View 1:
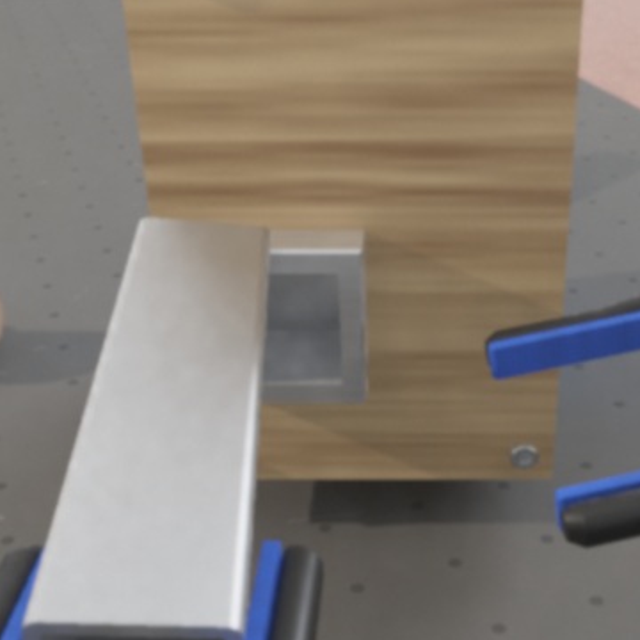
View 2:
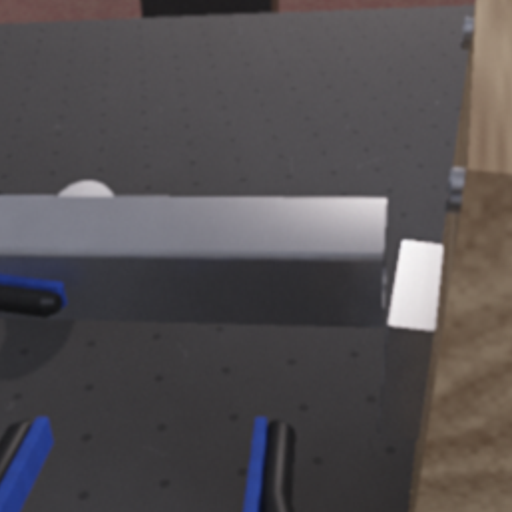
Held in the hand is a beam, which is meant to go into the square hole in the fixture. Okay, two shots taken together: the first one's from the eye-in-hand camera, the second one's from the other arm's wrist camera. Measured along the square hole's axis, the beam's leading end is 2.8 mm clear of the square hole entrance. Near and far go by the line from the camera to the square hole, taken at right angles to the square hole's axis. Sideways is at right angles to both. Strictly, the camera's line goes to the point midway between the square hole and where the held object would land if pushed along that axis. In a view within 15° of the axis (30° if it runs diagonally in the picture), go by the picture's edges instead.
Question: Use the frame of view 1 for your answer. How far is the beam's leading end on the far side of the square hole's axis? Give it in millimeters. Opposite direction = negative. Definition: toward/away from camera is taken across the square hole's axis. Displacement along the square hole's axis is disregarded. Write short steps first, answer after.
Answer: View 1: tip at (204, 279), square hole at (277, 330)
View 2: tip at (384, 263), square hole at (389, 335)
Let g be the gap along the axis, d the offset away from view 1's camera, and s the offset to the right in view 1
s ≈ -13.6 mm
In view 1 it looks -5.2 mm out along the axis: 0.47 g + 0.88 d + 0.07 s = -5.2
In view 2 it looks 2.8 mm out along the axis: 1.0 g - 0.03 d + 0.02 s = 2.8
Solving: g = 2.9 mm, d = -6.4 mm
Answer: -6.4
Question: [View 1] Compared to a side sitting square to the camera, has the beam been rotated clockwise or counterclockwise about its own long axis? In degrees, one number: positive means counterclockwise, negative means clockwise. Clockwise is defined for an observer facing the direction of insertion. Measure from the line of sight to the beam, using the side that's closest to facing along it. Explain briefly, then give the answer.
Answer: Across its tip, its midline runs from (139, 274) to (268, 283)
Square to the camera, that would run from (140, 267) to (267, 290)
So it's rolled about 7° counterclockwise
Answer: 7
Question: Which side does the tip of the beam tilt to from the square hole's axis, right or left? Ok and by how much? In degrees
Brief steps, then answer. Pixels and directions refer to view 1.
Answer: Tip at (204, 279)
50 mm back along its center line: (172, 474)
If it were straight, that would be at (134, 454)
The difference has a component of 42.4 px right
At about 8.45 px/mm, that's 42.4 / 8.45 = 5.0 mm
Its tail end leans asin(5.0 / 50) = 6° that way, so its tip points left
Answer: left, 6°
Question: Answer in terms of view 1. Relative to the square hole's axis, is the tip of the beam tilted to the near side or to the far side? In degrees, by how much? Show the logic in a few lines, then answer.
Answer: If it were straight, the beam would be seen about 27° from end-on
It's seen about 29° from end-on
Its tail end leans 29 - 27 = 2° to the far side, so its tip points to the near side
Answer: near side, 2°
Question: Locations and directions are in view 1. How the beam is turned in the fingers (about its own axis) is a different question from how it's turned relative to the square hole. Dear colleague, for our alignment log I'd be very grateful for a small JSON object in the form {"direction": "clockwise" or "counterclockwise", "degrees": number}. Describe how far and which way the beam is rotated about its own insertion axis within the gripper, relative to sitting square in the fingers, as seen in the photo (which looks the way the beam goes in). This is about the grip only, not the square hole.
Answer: {"direction": "clockwise", "degrees": 7}
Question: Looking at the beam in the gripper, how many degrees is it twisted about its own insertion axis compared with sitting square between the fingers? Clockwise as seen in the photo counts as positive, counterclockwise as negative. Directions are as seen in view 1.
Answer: 7°
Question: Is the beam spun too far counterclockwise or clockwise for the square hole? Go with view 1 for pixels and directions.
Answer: Clockwise
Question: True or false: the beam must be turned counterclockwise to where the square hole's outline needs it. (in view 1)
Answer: True
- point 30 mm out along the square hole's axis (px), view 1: (253, 428)
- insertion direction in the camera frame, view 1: [0.00, -0.49, 0.87]
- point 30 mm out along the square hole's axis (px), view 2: (247, 317)
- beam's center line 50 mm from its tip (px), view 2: (151, 259)
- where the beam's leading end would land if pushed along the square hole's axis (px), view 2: (398, 264)
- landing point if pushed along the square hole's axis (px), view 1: (207, 271)
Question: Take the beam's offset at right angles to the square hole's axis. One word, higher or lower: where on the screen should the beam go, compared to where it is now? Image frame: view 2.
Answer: lower
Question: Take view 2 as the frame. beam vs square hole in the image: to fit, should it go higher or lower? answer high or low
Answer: low
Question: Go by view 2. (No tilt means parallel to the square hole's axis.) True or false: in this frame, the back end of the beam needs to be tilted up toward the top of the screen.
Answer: True
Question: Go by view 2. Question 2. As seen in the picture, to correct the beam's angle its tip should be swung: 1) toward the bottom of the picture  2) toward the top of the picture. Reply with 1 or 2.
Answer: 1
